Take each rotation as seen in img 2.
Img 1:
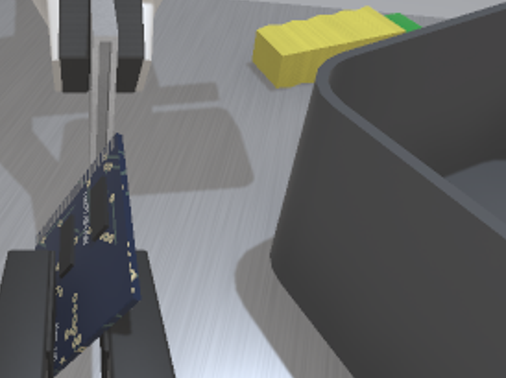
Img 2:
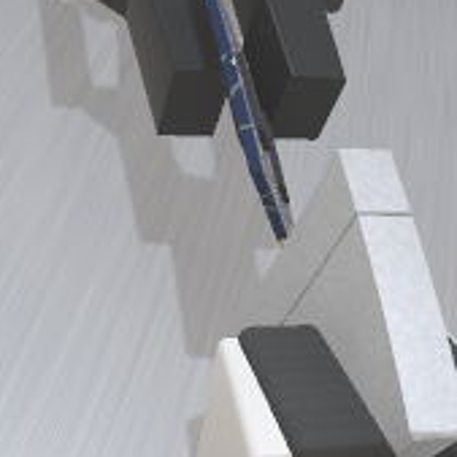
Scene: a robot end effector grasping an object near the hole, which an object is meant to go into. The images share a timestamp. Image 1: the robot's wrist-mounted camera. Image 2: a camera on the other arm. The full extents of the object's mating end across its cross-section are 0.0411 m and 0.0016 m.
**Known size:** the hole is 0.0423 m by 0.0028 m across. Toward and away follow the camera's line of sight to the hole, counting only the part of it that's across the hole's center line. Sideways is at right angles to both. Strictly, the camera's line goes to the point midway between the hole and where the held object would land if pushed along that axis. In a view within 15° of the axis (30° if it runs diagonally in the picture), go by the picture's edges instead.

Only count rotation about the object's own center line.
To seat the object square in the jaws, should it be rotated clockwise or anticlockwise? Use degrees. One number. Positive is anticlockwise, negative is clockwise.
-29
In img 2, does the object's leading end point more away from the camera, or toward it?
Toward
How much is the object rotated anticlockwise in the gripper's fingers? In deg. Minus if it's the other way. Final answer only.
29
